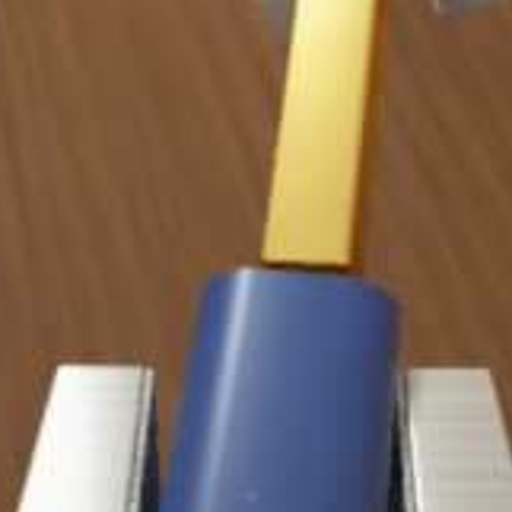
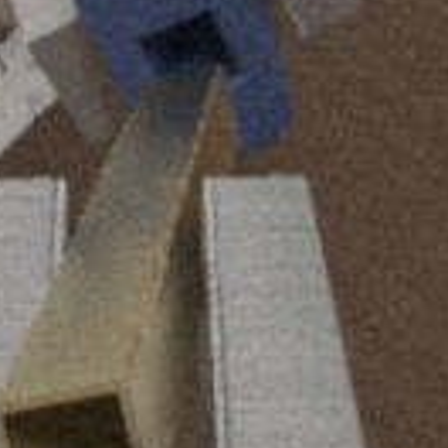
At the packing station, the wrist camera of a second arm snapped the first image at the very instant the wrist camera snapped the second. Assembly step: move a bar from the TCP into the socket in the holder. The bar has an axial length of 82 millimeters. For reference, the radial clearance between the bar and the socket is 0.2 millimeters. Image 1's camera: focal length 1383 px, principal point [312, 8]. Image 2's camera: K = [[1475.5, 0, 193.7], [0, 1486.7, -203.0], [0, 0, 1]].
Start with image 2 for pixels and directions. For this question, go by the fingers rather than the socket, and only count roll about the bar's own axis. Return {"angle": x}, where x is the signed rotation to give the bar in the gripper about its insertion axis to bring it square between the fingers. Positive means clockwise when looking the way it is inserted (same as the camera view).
{"angle": 14}
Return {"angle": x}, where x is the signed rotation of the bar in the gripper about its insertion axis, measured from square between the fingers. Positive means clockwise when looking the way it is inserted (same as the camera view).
{"angle": -14}
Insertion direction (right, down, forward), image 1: [-0.11, 0.69, -0.71]
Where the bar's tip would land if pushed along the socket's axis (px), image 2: [188, 61]
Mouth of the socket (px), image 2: [189, 61]
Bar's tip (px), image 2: [191, 111]
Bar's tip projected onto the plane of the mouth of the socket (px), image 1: [299, 369]
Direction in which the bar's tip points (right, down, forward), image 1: [-0.11, 0.87, -0.47]
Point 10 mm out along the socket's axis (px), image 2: [192, 103]
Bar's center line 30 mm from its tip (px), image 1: [340, 40]
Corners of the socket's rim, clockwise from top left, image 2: [136, 44], [209, 14], [241, 78], [169, 107]
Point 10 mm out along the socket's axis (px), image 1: [309, 291]
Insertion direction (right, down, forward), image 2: [-0.04, -0.35, 0.94]
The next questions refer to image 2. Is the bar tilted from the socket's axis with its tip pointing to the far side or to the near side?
Far side
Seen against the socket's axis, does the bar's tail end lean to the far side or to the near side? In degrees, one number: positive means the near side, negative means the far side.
16
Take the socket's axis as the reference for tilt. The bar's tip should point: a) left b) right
a
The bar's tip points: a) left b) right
b
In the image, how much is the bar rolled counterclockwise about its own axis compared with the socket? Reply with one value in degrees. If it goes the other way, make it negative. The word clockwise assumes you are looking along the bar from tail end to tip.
-10
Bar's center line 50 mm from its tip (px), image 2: [137, 273]
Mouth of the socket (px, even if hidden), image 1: [299, 370]
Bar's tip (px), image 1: [312, 276]
